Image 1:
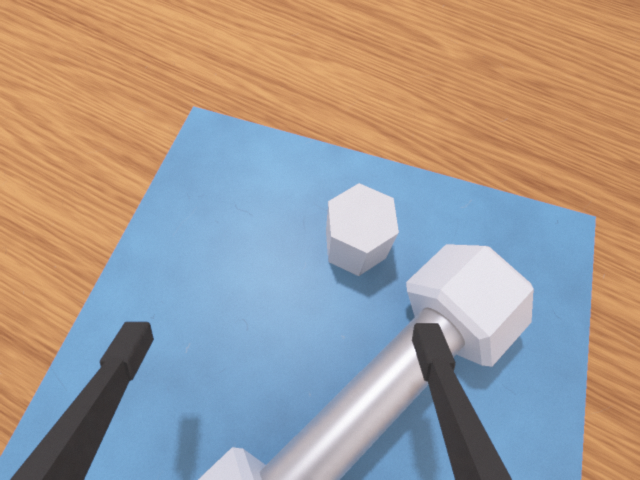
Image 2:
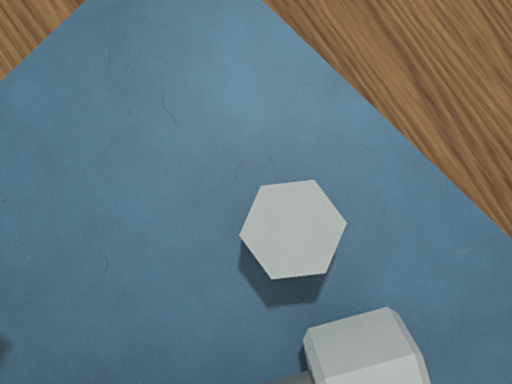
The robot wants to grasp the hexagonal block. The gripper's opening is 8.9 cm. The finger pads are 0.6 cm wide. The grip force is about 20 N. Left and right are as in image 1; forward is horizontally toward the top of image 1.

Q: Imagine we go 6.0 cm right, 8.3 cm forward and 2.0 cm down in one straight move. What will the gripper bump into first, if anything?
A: Nothing
